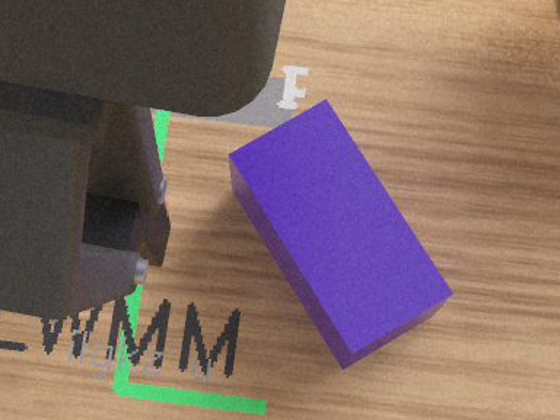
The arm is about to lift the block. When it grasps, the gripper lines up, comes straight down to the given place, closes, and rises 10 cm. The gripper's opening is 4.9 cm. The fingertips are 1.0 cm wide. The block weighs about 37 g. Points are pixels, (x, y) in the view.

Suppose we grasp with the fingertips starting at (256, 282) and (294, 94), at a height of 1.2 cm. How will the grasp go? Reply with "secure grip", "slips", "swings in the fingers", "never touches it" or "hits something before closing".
slips
